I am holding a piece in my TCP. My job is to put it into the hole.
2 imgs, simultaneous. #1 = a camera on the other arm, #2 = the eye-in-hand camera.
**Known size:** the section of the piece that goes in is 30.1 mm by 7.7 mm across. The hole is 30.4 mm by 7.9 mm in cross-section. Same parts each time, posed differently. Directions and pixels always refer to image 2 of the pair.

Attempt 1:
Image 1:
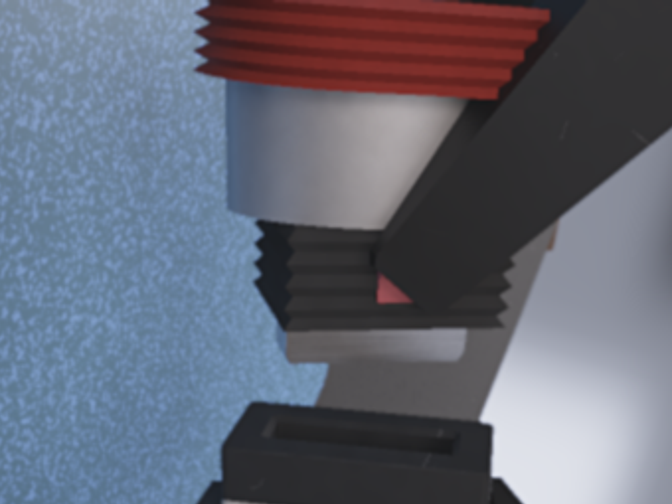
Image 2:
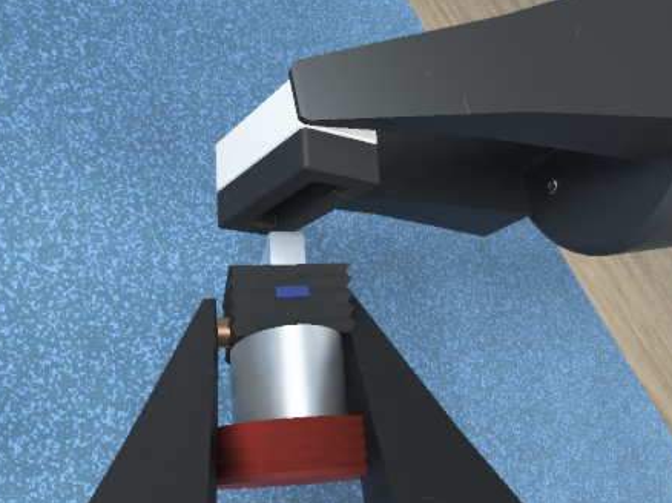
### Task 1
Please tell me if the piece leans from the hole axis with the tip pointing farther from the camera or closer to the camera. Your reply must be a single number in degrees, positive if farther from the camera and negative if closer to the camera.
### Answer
2

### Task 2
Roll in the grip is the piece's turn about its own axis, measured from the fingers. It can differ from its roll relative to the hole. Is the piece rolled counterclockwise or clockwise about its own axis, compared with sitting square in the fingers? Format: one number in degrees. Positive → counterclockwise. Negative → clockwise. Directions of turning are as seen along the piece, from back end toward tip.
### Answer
-5

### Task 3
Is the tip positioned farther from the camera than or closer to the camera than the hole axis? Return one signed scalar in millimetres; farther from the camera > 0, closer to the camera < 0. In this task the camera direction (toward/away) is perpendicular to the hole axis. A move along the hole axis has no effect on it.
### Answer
-3

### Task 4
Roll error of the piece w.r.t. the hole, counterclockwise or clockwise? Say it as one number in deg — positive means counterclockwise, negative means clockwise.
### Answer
24

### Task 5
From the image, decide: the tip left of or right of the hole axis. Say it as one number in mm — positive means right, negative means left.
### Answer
-4

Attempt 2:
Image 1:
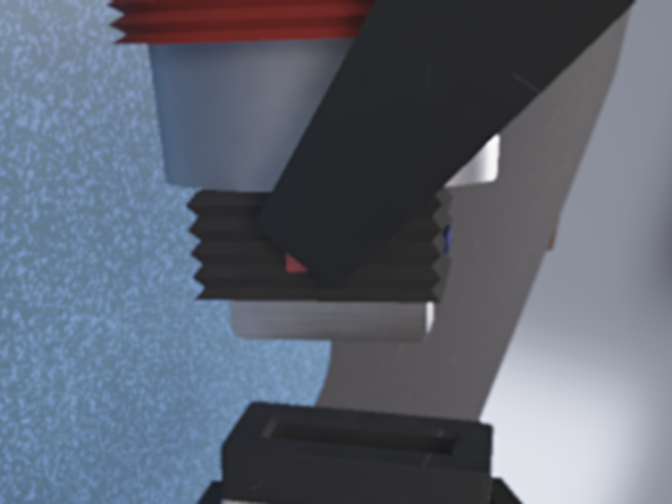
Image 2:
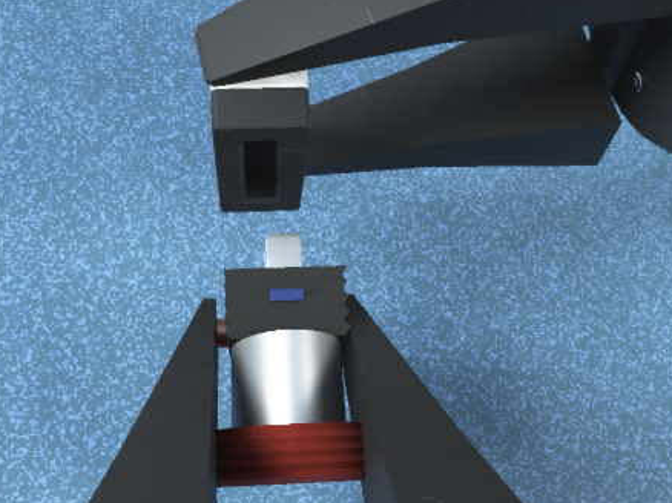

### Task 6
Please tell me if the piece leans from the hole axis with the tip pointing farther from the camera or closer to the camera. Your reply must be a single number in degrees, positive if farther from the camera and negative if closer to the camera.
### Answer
-4

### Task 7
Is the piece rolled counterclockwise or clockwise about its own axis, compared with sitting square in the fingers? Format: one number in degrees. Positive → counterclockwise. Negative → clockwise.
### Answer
0

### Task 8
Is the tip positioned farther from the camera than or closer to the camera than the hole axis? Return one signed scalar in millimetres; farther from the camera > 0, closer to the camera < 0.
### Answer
5

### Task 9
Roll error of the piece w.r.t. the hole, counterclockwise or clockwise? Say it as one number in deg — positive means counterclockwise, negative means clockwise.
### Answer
0

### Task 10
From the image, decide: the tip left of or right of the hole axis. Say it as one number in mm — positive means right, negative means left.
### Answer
4
